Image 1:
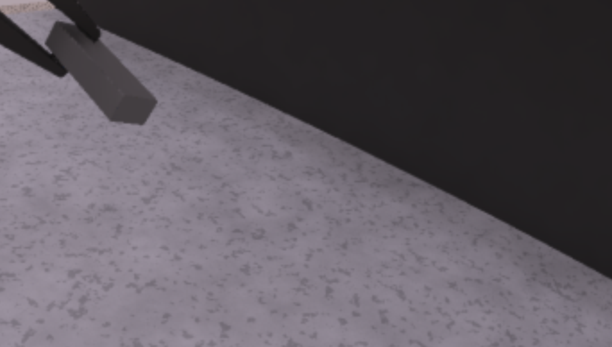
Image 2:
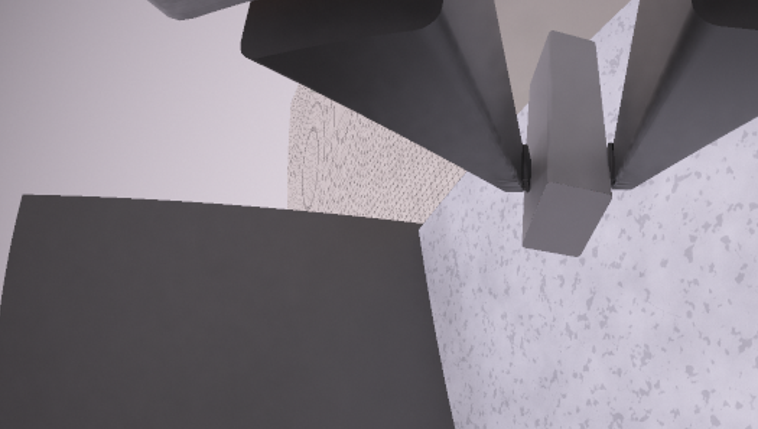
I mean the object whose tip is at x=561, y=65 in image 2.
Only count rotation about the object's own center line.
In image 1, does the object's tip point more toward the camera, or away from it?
toward

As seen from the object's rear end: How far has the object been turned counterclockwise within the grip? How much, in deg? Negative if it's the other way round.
-18.9

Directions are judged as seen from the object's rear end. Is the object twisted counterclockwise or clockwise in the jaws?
clockwise

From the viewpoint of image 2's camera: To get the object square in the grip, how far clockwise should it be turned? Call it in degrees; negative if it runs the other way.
-18.9
